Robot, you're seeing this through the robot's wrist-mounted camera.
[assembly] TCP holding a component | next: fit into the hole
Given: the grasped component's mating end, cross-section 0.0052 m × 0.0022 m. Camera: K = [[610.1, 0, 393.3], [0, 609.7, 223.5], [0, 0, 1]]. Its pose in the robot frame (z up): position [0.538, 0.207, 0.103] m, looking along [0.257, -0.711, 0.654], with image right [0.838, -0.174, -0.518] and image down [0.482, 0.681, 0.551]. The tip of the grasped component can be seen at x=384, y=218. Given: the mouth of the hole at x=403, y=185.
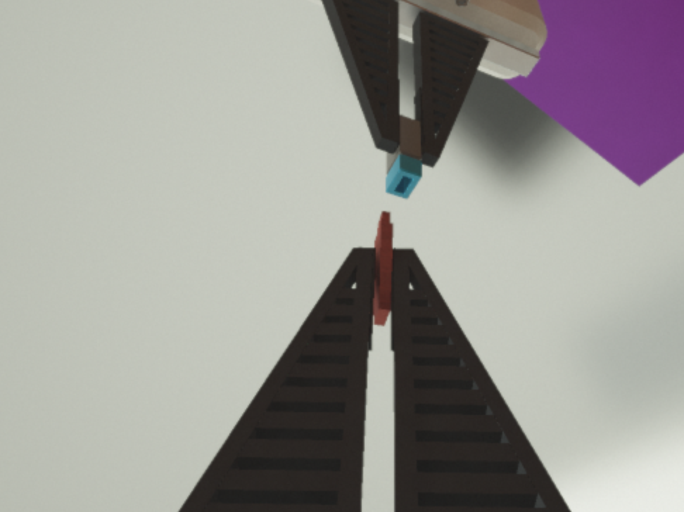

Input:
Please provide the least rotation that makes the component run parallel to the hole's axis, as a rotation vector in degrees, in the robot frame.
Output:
[0, 0, 0]

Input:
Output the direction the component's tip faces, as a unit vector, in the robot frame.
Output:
[-0.17, -0.98, 0.04]

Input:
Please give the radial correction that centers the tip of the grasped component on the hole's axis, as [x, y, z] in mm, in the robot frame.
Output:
[3.8, -0.8, -3.1]

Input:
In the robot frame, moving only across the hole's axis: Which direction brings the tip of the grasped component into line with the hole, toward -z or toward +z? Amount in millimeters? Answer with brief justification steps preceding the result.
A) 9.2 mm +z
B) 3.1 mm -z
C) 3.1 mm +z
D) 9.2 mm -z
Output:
Move to the right ≈ 4.9 mm, along [0.84, -0.17, -0.51]
Move further from the camera ≈ -0.7 mm, along [0.51, -0.06, 0.86]
z: 4.9 × -0.51 + -0.7 × 0.86 = -3.1 mm
=> B

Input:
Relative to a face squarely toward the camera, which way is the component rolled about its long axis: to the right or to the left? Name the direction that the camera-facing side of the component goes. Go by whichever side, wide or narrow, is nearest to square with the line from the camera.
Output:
Right

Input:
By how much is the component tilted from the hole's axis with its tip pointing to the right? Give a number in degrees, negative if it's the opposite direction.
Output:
0

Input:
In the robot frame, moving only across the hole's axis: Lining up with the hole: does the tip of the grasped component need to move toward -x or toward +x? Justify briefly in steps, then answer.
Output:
Move to the right ≈ 4.9 mm, along [0.84, -0.17, -0.51]
Move further from the camera ≈ -0.7 mm, along [0.51, -0.06, 0.86]
x: 4.9 × 0.84 + -0.7 × 0.51 = 3.8 mm
=> +x

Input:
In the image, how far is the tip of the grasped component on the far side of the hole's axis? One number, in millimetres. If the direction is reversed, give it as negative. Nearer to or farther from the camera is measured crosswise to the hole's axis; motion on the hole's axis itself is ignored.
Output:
0.7
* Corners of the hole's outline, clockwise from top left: x=403, y=176, x=413, y=179, x=403, y=193, x=394, y=190
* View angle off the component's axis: 47°
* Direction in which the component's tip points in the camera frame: [0.00, -0.73, 0.68]
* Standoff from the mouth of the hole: 11.1 mm
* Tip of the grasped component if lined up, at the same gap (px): x=404, y=216
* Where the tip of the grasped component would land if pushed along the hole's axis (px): x=384, y=187
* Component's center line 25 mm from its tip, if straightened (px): x=382, y=300
